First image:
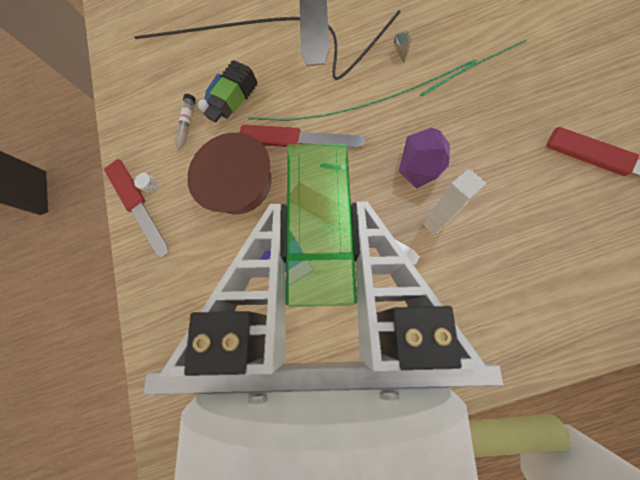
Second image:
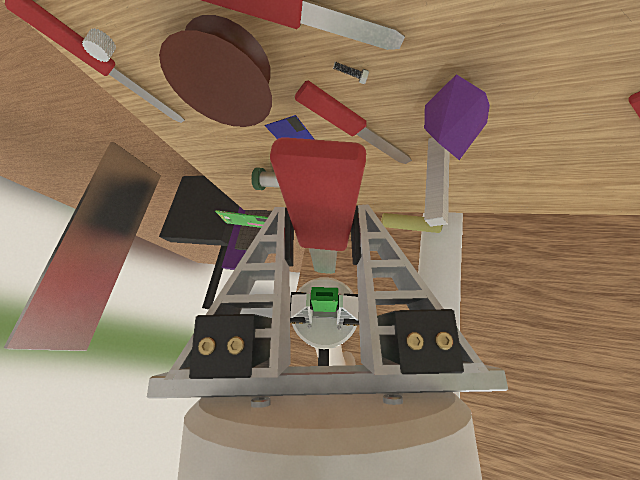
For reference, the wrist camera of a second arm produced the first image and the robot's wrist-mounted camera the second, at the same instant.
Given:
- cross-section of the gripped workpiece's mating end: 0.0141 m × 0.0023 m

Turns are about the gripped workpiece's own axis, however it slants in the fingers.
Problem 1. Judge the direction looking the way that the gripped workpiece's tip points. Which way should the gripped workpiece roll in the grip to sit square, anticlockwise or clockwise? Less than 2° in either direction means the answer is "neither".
anticlockwise

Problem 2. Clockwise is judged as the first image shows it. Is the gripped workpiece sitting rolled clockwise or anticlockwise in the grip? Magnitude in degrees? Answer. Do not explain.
anticlockwise, 7°

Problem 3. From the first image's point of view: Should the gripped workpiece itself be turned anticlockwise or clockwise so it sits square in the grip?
clockwise

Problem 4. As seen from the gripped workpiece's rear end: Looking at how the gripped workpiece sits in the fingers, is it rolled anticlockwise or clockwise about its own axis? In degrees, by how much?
clockwise, 7°
